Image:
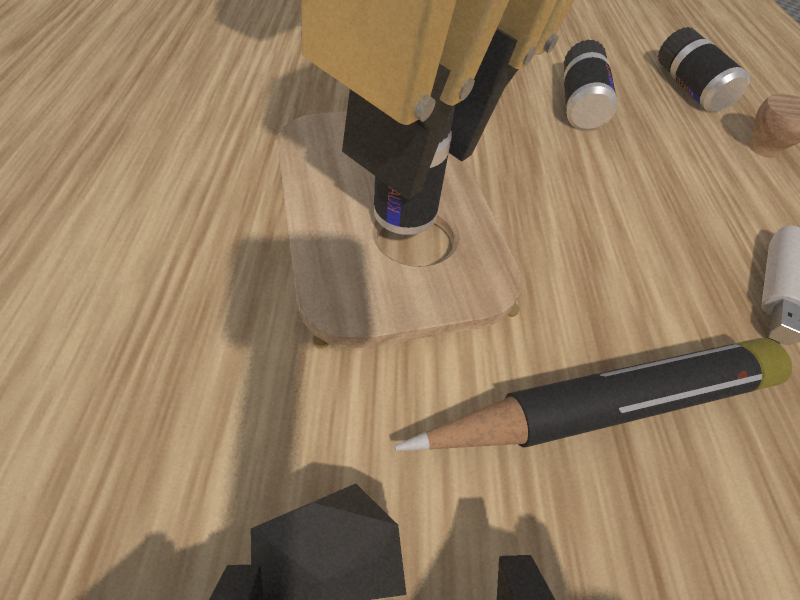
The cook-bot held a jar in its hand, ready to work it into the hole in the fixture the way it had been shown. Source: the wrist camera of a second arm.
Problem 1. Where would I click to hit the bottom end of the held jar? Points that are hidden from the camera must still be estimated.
[405, 215]

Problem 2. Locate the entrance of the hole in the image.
[416, 233]

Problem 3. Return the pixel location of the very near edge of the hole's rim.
[413, 262]

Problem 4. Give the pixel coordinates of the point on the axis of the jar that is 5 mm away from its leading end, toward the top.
[406, 204]

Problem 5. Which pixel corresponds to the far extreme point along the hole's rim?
[418, 206]

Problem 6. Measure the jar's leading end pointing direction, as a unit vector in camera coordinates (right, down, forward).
[-0.07, 0.58, 0.81]

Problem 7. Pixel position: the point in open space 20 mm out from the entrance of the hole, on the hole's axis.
[422, 187]

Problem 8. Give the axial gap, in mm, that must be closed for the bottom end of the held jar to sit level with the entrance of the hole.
6 mm

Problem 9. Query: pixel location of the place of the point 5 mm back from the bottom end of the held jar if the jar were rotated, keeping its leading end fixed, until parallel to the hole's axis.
[406, 204]

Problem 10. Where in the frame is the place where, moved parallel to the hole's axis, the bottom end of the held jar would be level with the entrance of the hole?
[403, 227]

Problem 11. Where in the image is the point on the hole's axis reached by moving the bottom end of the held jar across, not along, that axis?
[417, 221]

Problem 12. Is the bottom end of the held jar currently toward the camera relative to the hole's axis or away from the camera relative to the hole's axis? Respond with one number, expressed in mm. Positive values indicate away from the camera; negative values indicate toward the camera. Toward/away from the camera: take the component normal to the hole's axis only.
2

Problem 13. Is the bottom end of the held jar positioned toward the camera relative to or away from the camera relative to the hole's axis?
Away

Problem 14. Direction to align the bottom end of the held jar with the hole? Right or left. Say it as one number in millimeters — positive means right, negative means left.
4

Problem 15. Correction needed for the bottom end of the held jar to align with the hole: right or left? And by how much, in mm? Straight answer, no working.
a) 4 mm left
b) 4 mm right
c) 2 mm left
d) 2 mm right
b
